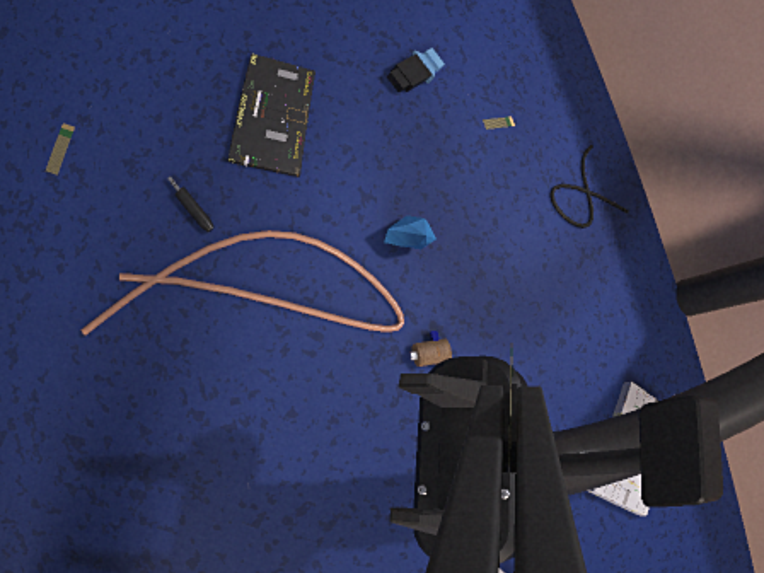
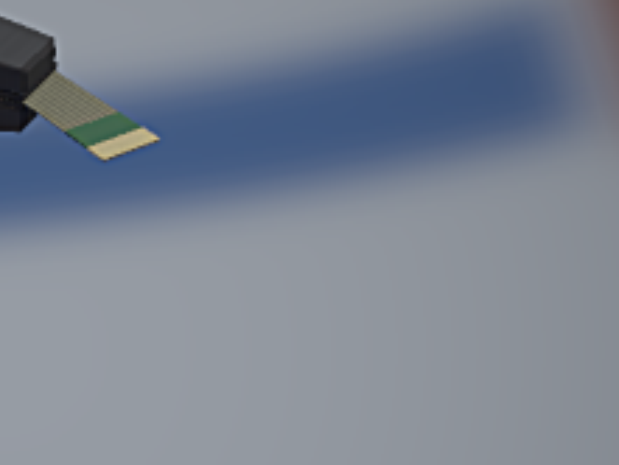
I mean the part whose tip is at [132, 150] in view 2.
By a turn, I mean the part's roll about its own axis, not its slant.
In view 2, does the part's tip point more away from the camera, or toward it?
toward
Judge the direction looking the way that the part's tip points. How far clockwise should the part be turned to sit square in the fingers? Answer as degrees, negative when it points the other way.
0
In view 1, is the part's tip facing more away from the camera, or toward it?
away
